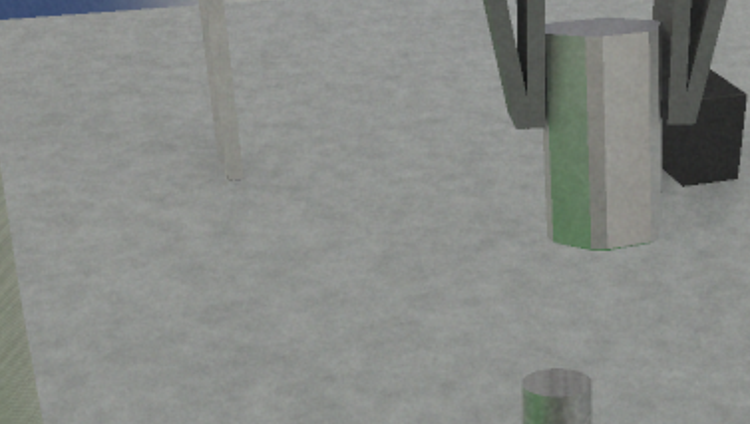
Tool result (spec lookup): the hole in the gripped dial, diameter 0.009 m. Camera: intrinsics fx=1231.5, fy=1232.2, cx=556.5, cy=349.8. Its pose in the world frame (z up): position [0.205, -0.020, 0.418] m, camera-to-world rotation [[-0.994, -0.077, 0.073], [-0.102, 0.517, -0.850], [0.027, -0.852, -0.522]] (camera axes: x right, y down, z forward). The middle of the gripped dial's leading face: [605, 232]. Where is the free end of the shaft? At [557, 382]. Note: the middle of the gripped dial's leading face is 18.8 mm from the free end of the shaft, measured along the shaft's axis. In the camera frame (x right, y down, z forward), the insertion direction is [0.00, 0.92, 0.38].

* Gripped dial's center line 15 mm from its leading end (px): [602, 106]
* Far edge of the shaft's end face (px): [557, 368]
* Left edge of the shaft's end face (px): [521, 382]
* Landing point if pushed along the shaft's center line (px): [603, 378]
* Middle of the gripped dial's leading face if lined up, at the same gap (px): [557, 236]
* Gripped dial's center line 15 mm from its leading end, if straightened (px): [607, 106]
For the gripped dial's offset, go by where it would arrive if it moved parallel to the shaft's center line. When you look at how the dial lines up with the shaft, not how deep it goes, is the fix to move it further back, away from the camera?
No
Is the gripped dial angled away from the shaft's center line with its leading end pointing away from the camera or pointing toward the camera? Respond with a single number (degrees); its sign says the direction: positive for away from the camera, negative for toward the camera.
0
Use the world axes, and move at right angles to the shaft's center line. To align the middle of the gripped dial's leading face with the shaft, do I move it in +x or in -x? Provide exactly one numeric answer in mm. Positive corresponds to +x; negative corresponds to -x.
6
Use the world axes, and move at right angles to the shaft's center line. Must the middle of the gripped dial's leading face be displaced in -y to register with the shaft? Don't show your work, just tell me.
No
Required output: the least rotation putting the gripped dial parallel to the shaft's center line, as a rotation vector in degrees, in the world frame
[1, -2, 0]
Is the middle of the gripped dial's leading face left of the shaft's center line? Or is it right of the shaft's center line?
Right
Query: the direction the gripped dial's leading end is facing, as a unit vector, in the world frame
[-0.08, 0.14, -0.99]
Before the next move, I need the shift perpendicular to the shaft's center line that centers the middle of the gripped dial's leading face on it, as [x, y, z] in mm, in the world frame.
[5.6, 1.8, 0.0]
